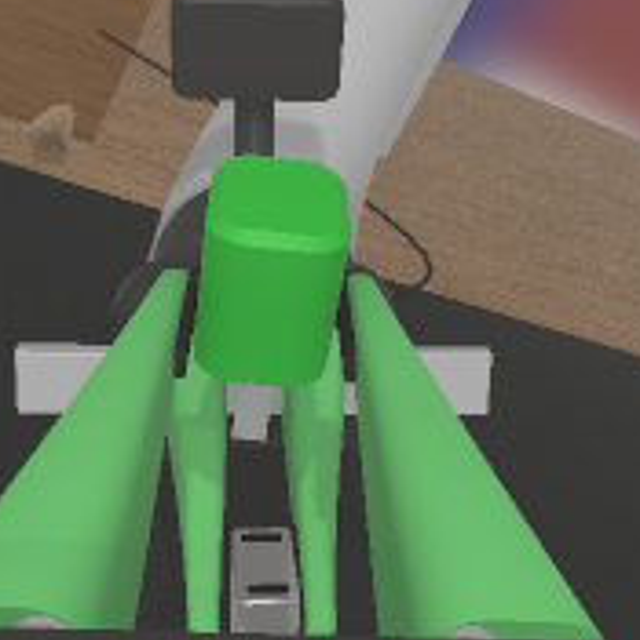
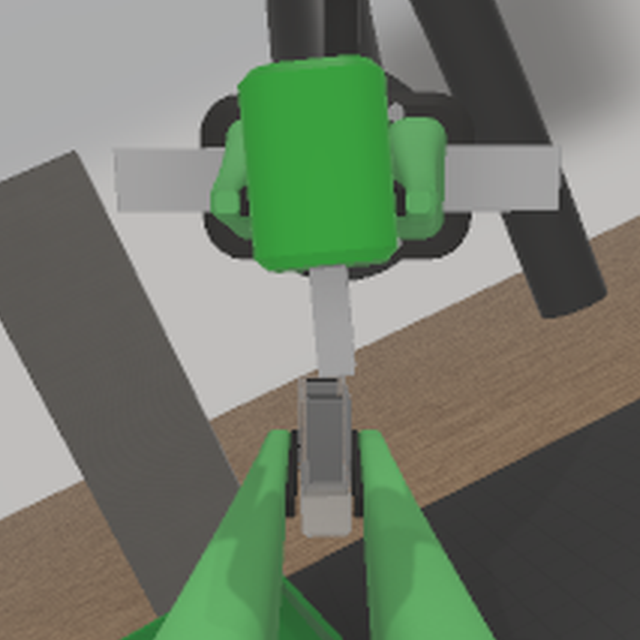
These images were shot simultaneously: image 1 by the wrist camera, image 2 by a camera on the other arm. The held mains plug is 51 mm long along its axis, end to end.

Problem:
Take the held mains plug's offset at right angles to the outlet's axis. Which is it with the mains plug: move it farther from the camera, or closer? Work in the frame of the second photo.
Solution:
Move it farther from the camera, 28.4 mm.
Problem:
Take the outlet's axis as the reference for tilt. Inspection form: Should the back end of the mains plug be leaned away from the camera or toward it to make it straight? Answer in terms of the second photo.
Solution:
The back end should be leaned 10° toward the camera.
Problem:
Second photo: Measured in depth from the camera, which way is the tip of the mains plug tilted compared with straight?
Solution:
Toward the camera
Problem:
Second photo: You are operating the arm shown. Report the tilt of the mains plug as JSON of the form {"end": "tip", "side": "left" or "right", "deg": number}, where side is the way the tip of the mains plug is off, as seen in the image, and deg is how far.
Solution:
{"end": "tip", "side": "right", "deg": 5}
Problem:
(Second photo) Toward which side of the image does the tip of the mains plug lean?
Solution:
Right
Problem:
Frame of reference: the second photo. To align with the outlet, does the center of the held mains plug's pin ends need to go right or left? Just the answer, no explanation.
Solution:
Left
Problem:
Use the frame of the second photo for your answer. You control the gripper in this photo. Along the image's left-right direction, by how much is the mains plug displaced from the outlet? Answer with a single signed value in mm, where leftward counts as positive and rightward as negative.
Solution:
-2.8 mm
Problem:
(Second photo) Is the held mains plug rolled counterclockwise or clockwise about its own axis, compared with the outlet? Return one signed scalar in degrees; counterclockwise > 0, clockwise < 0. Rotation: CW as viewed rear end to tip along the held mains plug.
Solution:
-5
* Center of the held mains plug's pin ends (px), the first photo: (249, 414)
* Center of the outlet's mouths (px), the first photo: (264, 562)
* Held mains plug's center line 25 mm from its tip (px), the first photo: (264, 313)
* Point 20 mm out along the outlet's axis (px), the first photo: (268, 465)
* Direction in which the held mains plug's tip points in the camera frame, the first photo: [-0.12, 0.87, 0.49]
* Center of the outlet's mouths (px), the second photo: (323, 387)
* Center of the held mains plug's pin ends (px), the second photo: (338, 373)
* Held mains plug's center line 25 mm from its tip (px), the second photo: (325, 231)
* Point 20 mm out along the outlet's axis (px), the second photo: (323, 296)
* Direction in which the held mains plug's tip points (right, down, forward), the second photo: [0.09, 0.99, 0.11]
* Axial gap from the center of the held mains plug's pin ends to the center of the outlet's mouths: 11.1 mm
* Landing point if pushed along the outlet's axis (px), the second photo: (338, 431)
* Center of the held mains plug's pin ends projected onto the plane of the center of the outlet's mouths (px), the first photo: (248, 462)
